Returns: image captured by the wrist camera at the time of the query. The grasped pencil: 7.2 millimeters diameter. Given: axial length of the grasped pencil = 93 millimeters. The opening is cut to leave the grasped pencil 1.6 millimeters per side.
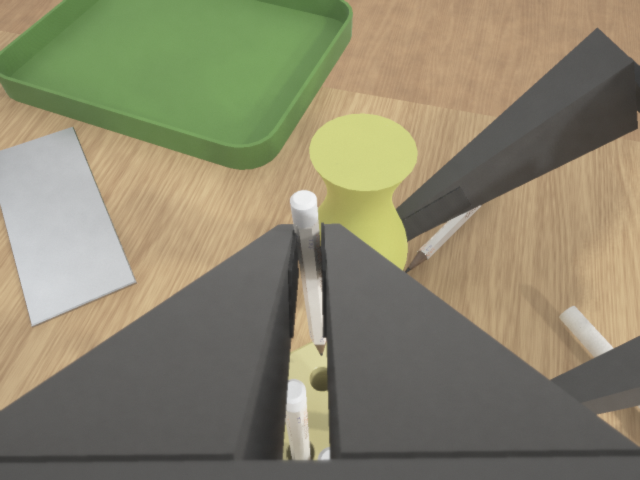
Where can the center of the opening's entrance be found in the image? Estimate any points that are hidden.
(322, 378)
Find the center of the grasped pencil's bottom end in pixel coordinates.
(321, 355)
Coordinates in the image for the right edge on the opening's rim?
(334, 378)
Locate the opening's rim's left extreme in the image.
(309, 378)
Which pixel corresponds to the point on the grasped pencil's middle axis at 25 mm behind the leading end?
(317, 324)
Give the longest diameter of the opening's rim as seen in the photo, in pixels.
25
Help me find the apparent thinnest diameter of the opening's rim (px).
24
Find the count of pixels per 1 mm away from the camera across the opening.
2.3
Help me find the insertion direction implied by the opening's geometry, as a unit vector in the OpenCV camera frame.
[0.00, 0.58, 0.81]
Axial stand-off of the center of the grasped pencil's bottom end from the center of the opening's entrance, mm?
10.4 mm
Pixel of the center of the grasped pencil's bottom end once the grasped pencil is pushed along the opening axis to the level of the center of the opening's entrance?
(321, 365)
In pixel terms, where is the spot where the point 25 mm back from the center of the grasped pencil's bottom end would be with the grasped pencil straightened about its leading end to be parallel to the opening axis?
(321, 327)
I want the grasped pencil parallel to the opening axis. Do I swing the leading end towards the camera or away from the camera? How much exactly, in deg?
3 degrees away
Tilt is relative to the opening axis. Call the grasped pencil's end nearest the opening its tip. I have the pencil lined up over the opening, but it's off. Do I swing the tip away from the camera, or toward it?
Away from the camera.
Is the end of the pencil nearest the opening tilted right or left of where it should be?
right
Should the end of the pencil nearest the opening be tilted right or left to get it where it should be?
left
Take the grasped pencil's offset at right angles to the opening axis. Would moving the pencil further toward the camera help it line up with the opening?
Yes
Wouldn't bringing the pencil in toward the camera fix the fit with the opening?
Yes
